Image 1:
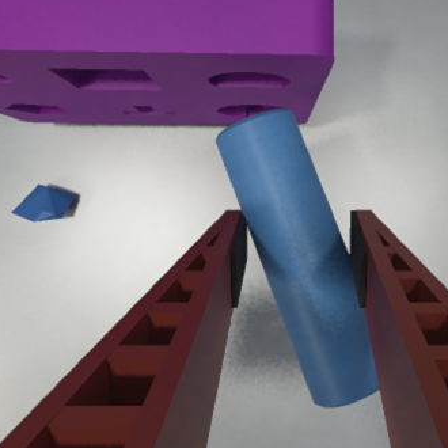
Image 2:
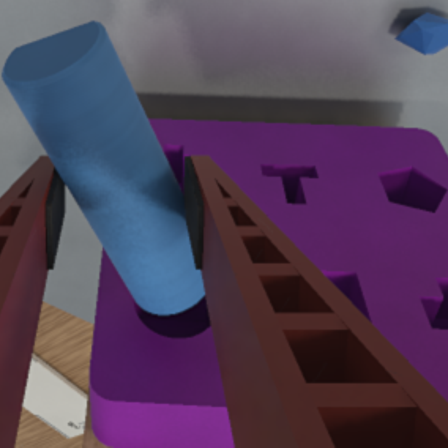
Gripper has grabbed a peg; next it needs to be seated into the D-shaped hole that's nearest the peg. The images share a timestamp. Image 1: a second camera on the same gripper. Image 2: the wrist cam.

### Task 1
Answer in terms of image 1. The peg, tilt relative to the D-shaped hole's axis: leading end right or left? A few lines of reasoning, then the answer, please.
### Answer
Leading end at [252, 123]
50 mm back along its center line: [324, 309]
If it were straight, that would be at [250, 324]
The difference has a component of 73.7 px right
At about 4.05 px/mm, that's 73.7 / 4.05 = 18.2 mm
Its tail end leans asin(18.2 / 50) = 21° that way, so its leading end points left
So: left
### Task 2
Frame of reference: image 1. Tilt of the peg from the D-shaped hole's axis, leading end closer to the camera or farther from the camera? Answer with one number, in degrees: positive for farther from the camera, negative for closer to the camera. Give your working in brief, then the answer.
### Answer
If it were straight, the peg would be seen about 81° from end-on
It's seen about 80° from end-on
Its tail end leans 81 - 80 = 1° closer to the camera, so its leading end points farther from the camera
So: +1
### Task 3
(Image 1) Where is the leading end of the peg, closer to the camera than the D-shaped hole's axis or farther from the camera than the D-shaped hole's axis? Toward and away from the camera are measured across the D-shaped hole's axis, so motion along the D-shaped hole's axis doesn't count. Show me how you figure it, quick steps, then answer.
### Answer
Image 1: leading end at [252, 123], D-shaped hole at [249, 81]
Image 2: leading end at [173, 277], D-shaped hole at [176, 300]
Let g be the gap along the axis, d the offset away from image 1's camera, and s the offset to the right in image 1
s ≈ 1.1 mm
In image 1 it looks 10.6 mm out along the axis: 0.97 g + 0.23 d = 10.6
In image 2 it looks 5.1 mm out along the axis: 0.6 g + 0.8 d - 0.03 s = 5.1
Solving: g = 11.4 mm, d = -2.2 mm
So: closer
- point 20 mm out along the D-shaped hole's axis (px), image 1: [248, 157]
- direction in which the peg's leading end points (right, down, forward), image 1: [-0.37, -0.92, 0.12]
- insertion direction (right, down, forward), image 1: [0.00, -0.99, 0.13]
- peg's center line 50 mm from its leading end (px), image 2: [92, 125]
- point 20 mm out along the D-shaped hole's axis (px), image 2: [179, 246]
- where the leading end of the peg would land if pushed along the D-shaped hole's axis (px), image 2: [171, 307]
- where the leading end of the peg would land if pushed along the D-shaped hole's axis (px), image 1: [253, 80]
